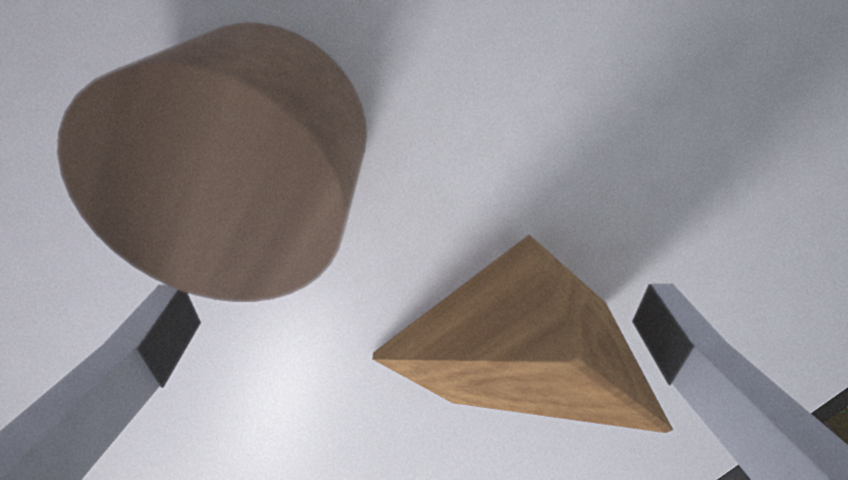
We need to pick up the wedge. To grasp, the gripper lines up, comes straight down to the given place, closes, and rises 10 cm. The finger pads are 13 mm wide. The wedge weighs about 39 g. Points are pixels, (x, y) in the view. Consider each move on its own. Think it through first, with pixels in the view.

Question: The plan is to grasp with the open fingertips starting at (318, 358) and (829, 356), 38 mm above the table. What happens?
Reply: Way in: clear.
The fingers overlap it by 4 mm from their tips.
They meet a corner or a slope.
That's too steep for friction to hold.
Answer: It slips out of the fingers as they lift.

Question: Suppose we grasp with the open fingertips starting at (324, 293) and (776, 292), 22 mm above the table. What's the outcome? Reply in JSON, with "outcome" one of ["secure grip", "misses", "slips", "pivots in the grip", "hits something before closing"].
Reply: Way in: clear.
The fingers overlap it by 20 mm from their tips.
They meet a corner or a slope.
That's too steep for friction to hold.
Answer: {"outcome": "slips"}
